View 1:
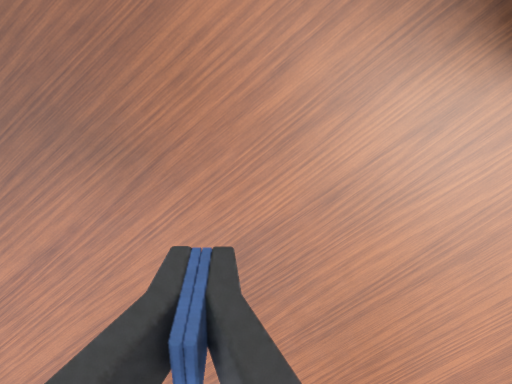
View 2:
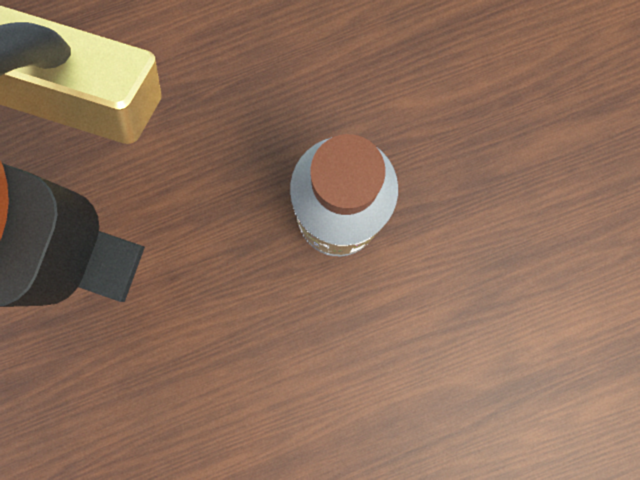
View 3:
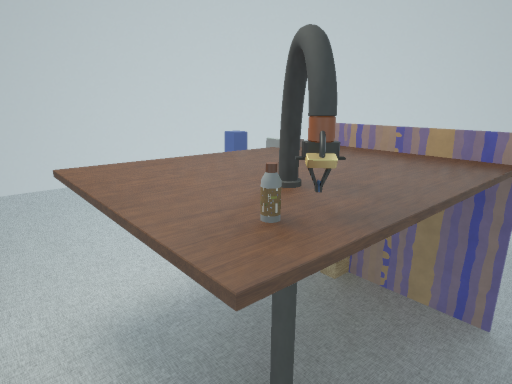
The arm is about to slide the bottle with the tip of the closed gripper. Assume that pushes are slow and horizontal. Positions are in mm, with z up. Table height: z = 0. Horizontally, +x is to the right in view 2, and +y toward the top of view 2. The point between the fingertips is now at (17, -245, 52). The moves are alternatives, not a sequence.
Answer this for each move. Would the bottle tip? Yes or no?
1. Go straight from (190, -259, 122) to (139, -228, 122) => Yes
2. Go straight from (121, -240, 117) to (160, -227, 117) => Yes
